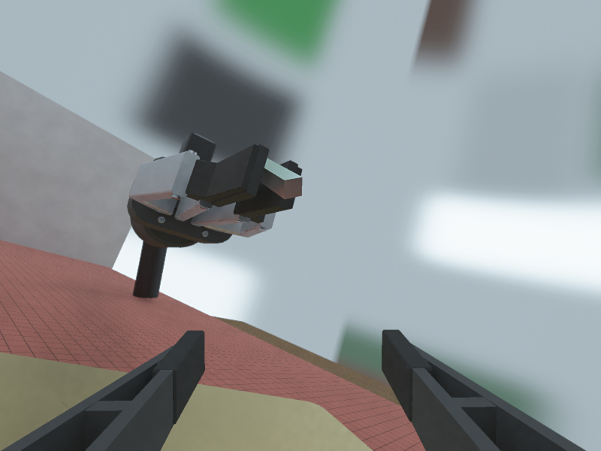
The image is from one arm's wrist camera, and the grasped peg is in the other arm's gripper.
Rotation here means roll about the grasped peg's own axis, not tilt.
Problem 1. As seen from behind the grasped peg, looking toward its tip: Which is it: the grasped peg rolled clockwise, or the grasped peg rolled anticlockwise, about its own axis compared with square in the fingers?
clockwise
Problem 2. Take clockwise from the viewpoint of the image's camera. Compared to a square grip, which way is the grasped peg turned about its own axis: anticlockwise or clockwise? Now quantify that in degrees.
31.4° anticlockwise
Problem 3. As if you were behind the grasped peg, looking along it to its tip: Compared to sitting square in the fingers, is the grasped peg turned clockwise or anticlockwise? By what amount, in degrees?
31.4° clockwise
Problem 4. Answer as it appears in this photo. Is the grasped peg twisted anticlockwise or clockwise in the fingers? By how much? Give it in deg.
31.4° anticlockwise
